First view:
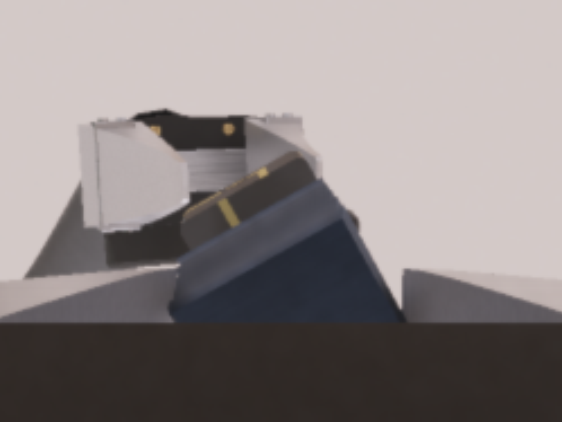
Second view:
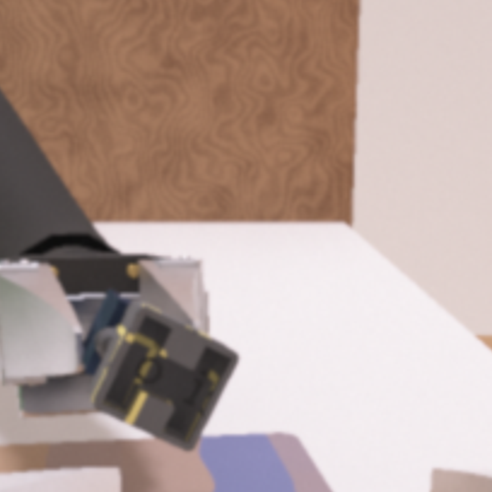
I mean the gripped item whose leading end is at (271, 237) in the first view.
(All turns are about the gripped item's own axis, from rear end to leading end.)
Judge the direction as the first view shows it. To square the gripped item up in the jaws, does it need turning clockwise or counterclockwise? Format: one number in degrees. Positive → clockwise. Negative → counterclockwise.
29.1

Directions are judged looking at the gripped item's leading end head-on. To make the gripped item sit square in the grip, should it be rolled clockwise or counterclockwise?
Counterclockwise

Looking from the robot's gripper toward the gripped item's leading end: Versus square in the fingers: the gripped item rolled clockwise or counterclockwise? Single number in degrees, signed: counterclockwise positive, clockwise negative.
29.1

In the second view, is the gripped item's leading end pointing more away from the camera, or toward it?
Toward
